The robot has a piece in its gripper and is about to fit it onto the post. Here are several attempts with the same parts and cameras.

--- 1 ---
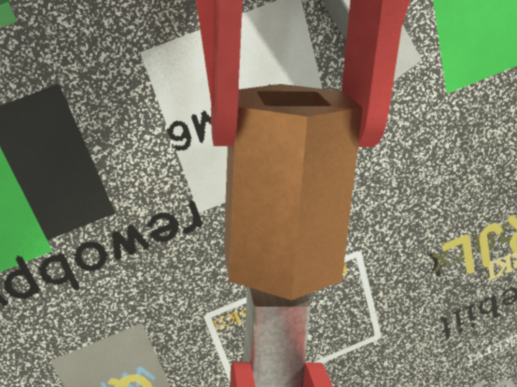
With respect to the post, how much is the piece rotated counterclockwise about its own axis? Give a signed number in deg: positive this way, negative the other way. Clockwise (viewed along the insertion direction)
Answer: 0

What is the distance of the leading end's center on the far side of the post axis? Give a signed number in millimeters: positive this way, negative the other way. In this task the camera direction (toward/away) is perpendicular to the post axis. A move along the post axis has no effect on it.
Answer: 0

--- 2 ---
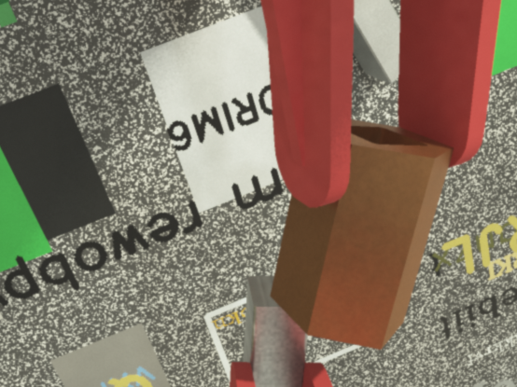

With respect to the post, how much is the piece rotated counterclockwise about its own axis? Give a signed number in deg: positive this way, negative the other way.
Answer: +21

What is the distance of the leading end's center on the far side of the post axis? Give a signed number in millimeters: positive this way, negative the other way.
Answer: -7

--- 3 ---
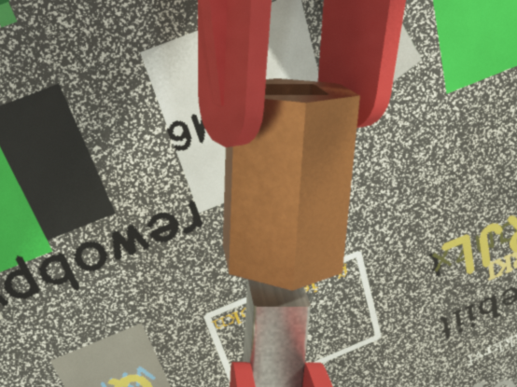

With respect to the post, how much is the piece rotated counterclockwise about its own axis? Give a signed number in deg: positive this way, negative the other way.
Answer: +1

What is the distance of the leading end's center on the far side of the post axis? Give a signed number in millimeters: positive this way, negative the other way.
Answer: 0

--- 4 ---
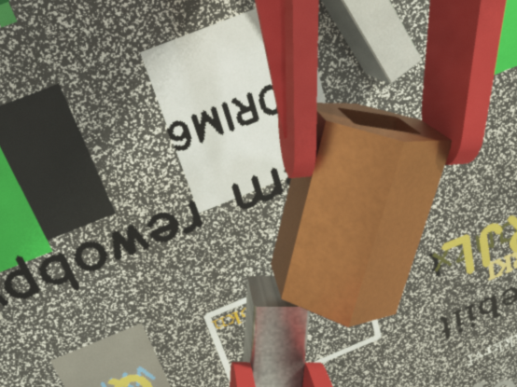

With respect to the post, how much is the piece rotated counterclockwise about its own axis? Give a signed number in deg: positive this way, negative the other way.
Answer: 0

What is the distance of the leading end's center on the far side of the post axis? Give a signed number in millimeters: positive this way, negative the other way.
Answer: -3

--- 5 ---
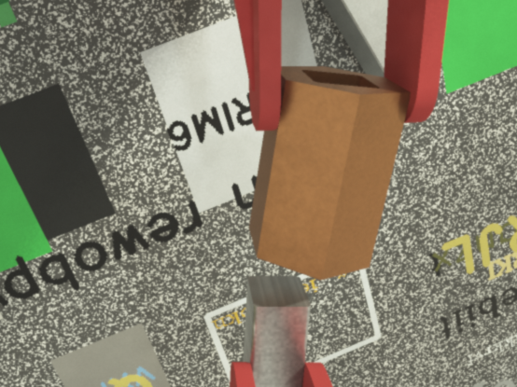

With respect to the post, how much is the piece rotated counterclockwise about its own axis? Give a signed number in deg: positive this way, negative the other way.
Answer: 0

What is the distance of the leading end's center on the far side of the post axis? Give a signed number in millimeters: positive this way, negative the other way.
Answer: +2

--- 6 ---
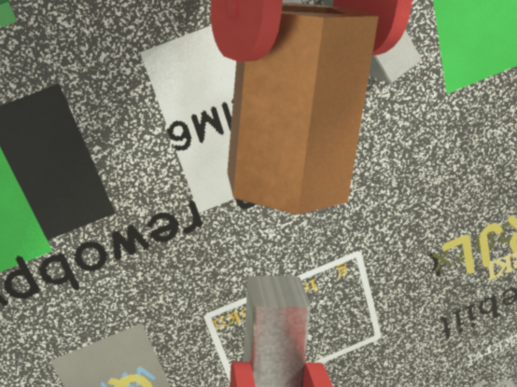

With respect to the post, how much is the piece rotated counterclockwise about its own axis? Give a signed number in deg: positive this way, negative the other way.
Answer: +1

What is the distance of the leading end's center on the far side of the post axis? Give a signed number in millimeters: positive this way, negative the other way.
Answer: +4

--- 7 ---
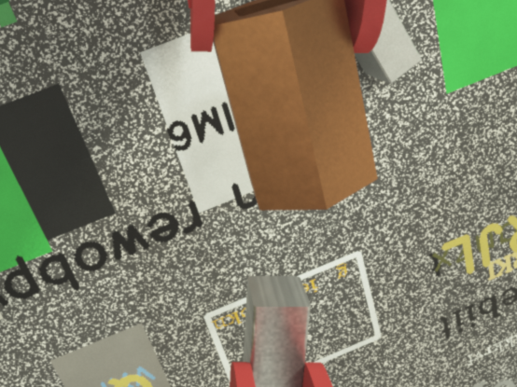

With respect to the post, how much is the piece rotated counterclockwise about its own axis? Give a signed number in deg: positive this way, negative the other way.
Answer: 0

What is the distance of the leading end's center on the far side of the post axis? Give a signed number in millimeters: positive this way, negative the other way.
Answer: +1

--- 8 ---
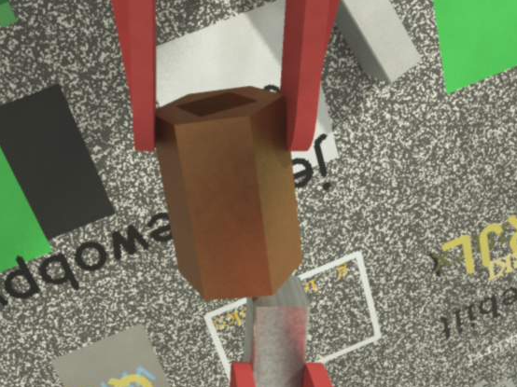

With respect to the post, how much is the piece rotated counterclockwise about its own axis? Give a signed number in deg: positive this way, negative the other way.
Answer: +23
